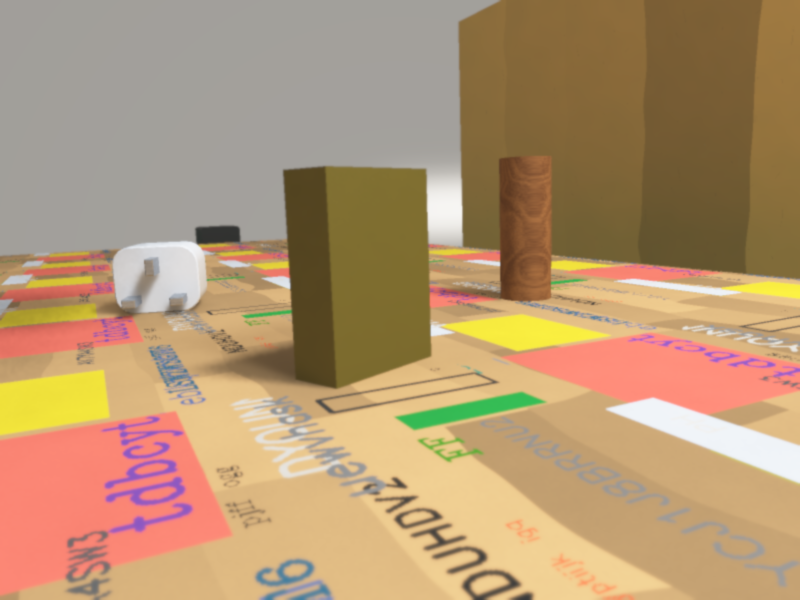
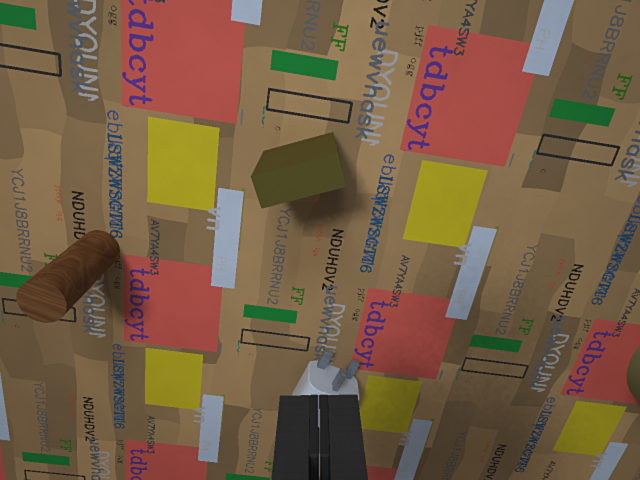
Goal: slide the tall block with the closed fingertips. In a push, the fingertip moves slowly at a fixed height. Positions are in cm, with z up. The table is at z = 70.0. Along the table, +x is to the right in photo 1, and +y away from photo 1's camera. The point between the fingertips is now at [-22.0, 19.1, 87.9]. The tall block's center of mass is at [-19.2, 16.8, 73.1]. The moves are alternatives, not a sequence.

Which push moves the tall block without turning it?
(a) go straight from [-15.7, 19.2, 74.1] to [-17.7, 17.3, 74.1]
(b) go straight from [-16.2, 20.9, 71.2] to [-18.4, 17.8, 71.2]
(b)
